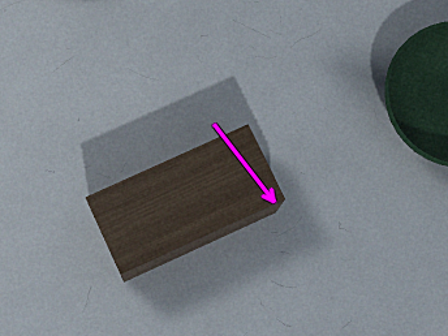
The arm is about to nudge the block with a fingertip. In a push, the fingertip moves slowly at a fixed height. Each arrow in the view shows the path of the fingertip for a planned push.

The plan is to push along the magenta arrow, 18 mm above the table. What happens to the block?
It slides, and turns clockwise by about 40° (seen from above).
